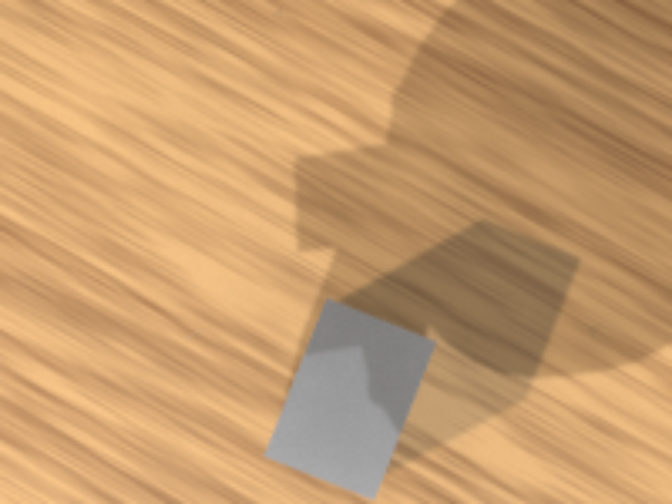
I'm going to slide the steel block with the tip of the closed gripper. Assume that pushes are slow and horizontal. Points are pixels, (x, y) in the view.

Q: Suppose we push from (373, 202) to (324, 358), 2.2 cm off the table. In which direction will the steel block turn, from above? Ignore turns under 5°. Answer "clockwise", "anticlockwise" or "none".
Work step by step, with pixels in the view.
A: In the view, it goes mostly down.
The center of mass is at (349, 396).
The push's line passes left of the center of mass.
Pushing down, left of the center of mass, turns it counterclockwise.
Answer: anticlockwise
